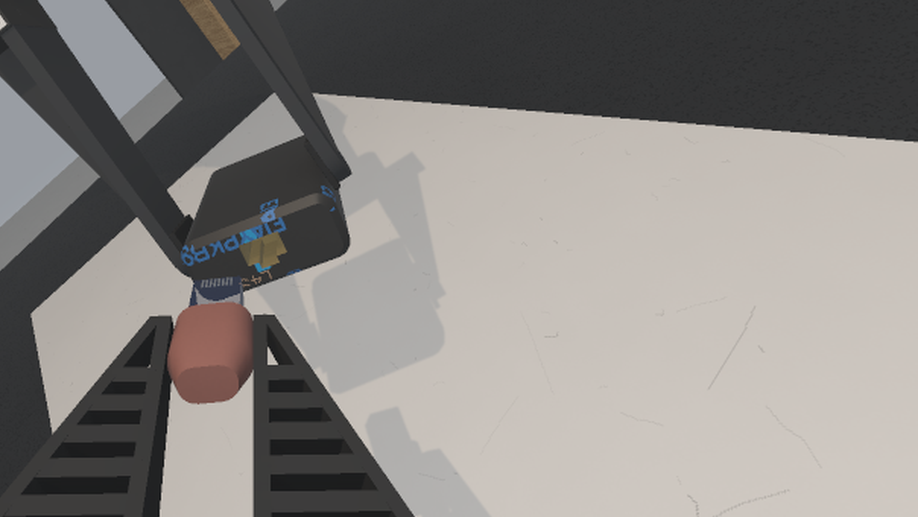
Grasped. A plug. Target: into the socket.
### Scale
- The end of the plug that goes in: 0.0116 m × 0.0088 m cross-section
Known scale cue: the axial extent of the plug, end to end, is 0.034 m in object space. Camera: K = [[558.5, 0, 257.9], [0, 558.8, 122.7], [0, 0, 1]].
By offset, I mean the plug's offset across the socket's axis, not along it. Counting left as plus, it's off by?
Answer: 9.7 mm

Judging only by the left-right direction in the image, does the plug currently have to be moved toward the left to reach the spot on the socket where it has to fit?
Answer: No

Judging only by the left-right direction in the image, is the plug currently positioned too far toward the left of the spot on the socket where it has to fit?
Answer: Yes

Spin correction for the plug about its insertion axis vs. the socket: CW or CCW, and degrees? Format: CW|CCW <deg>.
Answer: CCW 18

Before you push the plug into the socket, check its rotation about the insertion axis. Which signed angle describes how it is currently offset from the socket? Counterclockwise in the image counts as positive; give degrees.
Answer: -18°

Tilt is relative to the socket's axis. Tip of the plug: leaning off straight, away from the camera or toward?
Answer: Away

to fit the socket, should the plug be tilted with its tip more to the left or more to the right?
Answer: right
